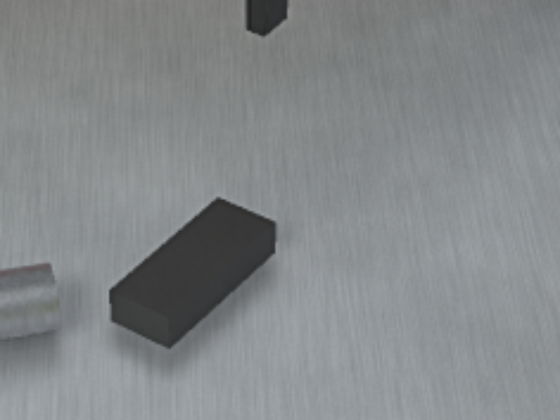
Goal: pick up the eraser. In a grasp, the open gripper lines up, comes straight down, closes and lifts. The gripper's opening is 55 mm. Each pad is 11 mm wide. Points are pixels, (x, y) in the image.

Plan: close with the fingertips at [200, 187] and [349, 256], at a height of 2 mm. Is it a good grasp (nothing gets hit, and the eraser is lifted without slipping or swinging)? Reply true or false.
false
